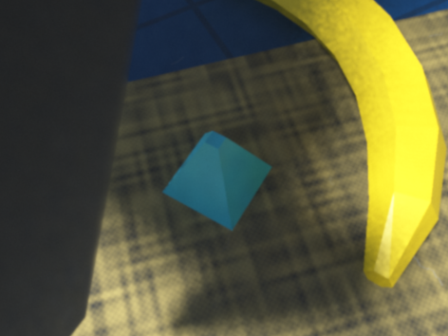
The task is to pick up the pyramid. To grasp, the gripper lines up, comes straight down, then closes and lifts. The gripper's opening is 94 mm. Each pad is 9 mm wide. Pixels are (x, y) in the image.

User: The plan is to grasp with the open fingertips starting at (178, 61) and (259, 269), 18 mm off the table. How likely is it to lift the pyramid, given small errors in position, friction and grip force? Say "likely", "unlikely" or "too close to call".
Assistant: too close to call
